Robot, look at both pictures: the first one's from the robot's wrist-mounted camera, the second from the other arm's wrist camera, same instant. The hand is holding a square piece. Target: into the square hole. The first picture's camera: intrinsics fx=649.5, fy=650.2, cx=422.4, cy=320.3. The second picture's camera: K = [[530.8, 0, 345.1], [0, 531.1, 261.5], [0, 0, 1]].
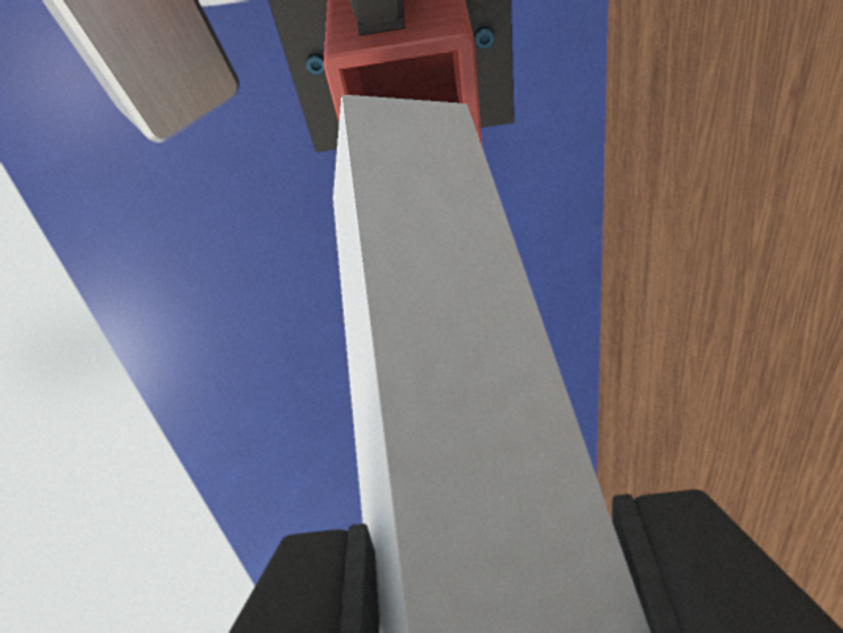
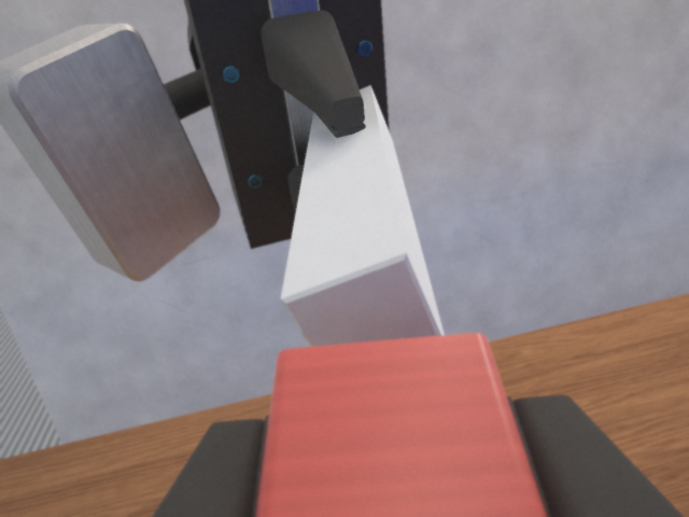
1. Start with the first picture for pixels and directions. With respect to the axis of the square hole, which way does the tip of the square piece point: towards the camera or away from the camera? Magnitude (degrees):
away, 1°
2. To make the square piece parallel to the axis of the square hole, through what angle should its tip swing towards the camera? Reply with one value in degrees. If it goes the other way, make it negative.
+1
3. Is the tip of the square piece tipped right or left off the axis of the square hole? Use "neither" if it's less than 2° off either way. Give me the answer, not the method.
left
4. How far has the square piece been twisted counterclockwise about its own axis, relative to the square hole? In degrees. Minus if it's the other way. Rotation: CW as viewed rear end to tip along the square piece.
-17
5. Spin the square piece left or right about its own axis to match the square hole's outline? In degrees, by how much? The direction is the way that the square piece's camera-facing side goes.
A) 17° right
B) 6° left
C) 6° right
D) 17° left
D
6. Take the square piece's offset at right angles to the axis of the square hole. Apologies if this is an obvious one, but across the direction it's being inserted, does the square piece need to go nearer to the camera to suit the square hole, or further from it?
further
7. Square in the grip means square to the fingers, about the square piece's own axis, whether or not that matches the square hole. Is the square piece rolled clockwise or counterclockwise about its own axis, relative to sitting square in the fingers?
clockwise
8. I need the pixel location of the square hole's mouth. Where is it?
[408, 112]
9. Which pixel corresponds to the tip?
[396, 150]
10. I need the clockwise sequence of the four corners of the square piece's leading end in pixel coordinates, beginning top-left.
[345, 96], [461, 105], [439, 197], [337, 192]
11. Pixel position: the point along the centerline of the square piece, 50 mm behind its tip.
[454, 434]
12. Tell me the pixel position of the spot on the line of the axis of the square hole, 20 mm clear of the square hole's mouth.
[414, 190]
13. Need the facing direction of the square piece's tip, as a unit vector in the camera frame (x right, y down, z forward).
[-0.15, -0.76, 0.64]
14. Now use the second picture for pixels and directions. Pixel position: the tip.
[367, 329]
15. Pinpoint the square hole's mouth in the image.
[386, 408]
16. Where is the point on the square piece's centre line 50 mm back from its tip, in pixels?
[358, 190]
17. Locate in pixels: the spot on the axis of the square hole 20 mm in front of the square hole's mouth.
[377, 304]
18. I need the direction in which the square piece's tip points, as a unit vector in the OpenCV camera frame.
[0.01, 0.50, -0.86]
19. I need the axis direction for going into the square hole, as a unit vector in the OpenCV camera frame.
[0.01, 0.58, -0.82]
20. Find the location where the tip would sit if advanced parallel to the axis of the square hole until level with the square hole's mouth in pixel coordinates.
[372, 397]
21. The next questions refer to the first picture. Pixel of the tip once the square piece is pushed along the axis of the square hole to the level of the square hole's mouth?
[393, 106]
